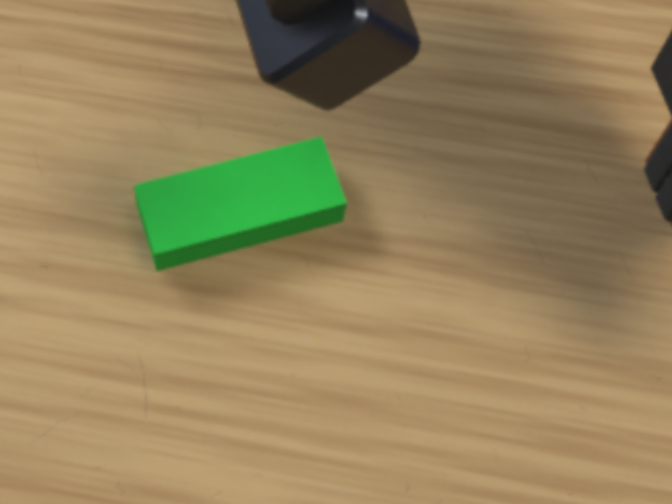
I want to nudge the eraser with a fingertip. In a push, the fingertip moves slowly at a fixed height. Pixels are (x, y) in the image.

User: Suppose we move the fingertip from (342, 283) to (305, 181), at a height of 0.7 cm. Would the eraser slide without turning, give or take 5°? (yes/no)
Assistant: no
